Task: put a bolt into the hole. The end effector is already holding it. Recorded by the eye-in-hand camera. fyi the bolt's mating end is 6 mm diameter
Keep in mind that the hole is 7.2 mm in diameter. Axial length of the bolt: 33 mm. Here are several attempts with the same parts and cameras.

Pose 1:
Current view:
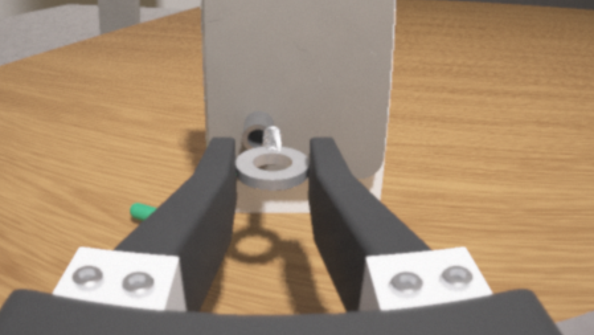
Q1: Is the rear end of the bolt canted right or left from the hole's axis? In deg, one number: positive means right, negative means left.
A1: 0
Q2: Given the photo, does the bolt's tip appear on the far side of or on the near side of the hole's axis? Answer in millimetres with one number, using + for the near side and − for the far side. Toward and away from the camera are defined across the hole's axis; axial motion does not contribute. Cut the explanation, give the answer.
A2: 1.9
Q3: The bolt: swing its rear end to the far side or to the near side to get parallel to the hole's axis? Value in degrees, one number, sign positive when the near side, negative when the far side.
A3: 0
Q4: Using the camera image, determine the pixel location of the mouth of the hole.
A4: (258, 139)
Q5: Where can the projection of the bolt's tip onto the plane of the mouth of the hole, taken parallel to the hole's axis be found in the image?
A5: (272, 134)

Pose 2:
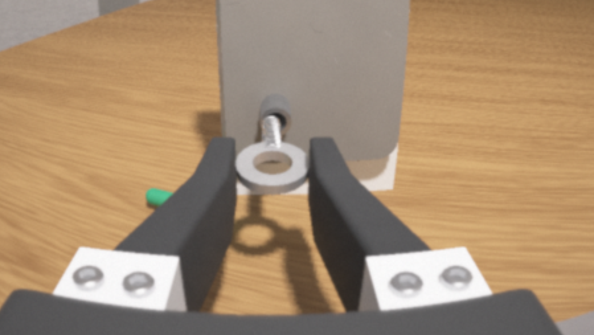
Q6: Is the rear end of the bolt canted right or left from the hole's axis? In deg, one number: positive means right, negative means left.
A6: 1
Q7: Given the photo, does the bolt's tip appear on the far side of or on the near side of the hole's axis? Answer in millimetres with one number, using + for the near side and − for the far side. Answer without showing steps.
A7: 0.7
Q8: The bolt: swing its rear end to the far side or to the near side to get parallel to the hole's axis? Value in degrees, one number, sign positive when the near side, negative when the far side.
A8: 6
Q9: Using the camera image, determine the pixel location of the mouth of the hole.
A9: (275, 122)
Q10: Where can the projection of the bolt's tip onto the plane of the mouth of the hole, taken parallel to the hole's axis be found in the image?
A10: (271, 120)

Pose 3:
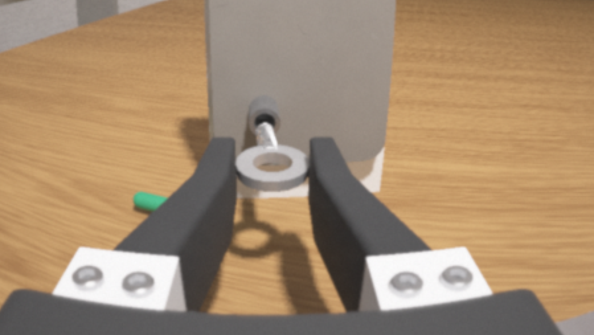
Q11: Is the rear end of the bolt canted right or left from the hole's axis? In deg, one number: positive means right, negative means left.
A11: 3
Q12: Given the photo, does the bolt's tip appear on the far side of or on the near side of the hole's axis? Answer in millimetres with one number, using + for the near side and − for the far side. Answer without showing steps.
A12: -1.5
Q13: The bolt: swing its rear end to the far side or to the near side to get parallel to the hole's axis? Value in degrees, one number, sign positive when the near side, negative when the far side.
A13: 2
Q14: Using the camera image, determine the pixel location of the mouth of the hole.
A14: (264, 123)
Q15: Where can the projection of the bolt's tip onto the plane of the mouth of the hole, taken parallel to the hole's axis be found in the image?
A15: (264, 127)

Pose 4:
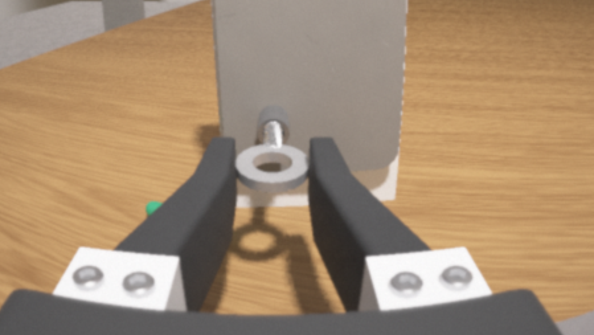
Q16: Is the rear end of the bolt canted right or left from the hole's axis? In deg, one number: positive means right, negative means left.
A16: 0
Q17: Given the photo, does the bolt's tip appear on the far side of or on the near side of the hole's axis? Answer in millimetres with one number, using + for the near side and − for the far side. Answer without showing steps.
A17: 1.6
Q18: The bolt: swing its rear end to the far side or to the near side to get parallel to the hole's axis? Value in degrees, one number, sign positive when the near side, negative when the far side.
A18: 3
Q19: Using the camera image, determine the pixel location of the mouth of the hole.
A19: (273, 133)
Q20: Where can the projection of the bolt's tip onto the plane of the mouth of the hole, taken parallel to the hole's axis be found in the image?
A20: (273, 129)

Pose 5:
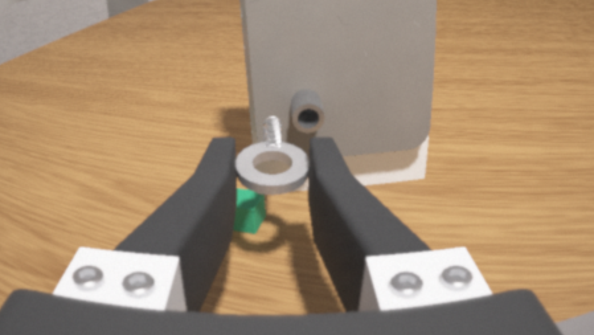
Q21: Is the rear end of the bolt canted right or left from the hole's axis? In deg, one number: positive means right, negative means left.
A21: 0
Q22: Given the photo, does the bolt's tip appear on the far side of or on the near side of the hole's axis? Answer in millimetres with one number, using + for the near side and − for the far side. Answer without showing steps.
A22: -0.6
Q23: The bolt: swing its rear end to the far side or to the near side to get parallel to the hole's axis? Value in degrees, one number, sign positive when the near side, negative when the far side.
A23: 5
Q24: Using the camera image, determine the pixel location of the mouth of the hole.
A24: (308, 118)
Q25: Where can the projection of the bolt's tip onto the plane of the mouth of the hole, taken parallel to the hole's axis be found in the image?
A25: (272, 123)

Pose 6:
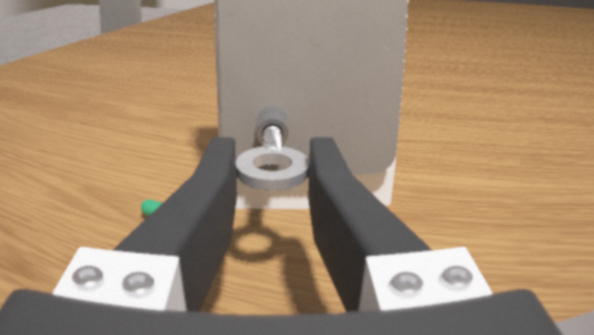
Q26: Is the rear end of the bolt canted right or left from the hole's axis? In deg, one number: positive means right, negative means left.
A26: 0
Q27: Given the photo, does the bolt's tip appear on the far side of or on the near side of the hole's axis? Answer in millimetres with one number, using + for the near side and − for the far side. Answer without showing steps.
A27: 0.0
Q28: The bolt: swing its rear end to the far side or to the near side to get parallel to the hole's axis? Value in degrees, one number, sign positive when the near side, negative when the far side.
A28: 0
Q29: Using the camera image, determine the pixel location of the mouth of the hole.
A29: (272, 133)
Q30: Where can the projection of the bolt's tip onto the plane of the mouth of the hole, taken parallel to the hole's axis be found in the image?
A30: (272, 133)

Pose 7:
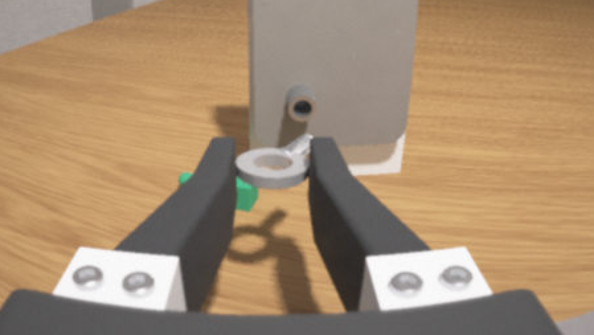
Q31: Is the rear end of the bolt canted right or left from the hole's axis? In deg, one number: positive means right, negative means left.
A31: -28
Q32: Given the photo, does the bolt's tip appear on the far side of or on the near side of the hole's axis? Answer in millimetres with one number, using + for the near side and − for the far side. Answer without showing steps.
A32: -0.8
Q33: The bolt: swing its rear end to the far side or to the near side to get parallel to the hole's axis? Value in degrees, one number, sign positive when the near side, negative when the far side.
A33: -15
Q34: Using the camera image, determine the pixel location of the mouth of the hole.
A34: (302, 109)
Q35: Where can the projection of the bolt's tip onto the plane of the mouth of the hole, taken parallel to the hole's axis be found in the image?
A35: (300, 111)

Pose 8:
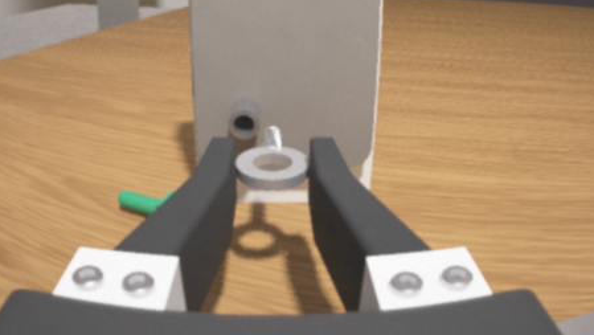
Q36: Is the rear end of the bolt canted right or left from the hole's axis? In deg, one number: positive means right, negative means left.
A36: 0
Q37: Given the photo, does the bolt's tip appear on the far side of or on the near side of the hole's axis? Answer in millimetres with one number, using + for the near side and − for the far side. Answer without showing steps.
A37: -1.9
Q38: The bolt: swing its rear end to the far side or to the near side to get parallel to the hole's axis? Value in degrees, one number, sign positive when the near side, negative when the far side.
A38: 0
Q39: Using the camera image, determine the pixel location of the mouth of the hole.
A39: (243, 125)
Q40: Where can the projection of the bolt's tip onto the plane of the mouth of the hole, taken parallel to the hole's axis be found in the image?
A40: (272, 132)
